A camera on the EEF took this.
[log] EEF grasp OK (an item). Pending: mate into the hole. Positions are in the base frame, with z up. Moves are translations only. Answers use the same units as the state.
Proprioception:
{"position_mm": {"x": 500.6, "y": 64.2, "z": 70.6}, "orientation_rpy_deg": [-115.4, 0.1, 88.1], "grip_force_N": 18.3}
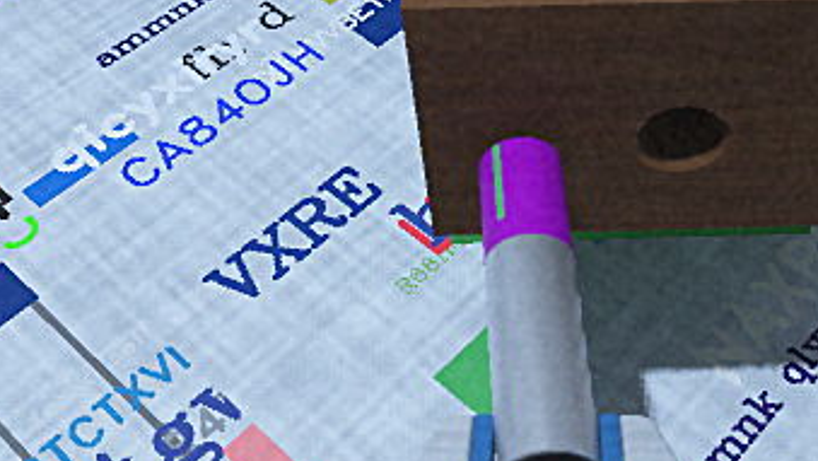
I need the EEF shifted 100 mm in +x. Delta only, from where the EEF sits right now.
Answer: {"x": 100.0, "y": 0.0, "z": 0.0}
